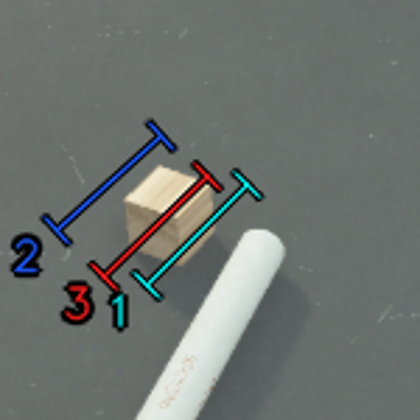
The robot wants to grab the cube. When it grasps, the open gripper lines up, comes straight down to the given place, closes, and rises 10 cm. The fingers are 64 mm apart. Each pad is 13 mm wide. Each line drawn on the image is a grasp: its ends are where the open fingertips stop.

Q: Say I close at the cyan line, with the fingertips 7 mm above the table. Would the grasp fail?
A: No.
